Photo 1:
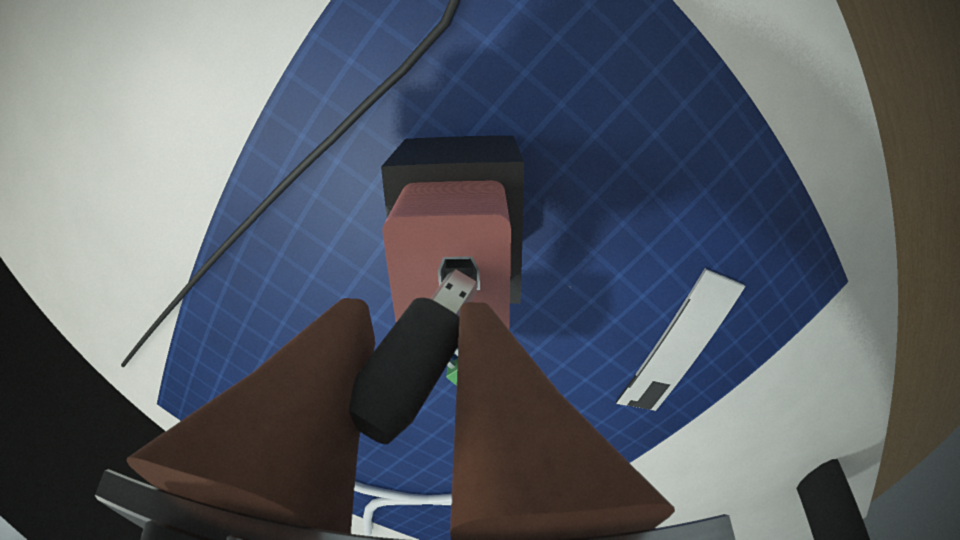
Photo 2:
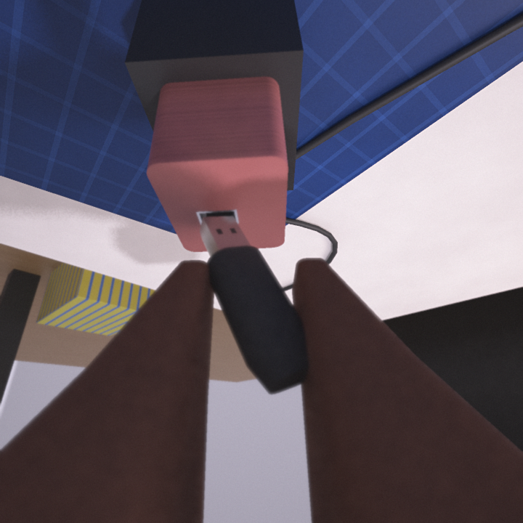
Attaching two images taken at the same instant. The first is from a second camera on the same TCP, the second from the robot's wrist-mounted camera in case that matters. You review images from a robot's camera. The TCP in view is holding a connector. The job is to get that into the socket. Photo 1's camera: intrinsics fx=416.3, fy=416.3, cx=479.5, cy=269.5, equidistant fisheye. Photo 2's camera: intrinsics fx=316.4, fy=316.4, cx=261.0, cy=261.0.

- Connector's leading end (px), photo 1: [461, 284]
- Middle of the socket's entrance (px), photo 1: [458, 273]
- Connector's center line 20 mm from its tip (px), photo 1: [421, 344]
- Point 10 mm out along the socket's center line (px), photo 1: [456, 296]
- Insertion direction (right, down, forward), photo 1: [0.00, -0.49, 0.87]
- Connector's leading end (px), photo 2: [215, 227]
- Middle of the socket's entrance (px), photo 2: [219, 221]
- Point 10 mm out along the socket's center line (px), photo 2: [218, 255]
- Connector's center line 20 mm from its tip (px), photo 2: [246, 287]
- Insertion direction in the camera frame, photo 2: [-0.04, -0.88, 0.47]
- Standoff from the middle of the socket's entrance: 3 mm
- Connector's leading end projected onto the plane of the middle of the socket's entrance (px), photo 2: [215, 218]
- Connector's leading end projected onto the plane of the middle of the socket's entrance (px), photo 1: [462, 278]
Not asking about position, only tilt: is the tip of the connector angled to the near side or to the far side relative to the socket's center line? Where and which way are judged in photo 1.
Near side
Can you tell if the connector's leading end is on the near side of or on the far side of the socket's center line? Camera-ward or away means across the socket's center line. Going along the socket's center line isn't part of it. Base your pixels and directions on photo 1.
Far side
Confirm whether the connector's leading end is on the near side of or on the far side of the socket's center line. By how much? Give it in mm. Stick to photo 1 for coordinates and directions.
1 mm to the far side
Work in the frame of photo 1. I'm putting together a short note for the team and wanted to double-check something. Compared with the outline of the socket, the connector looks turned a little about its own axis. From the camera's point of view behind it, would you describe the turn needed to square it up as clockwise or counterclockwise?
Counterclockwise
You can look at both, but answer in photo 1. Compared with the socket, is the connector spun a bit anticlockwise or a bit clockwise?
clockwise
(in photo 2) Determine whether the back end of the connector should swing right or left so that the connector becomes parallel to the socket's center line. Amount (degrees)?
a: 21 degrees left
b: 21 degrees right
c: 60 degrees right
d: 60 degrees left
a
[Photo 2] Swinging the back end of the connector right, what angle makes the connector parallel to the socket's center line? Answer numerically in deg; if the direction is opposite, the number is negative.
-21
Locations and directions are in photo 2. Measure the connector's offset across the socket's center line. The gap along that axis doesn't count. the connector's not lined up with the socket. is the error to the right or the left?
to the left
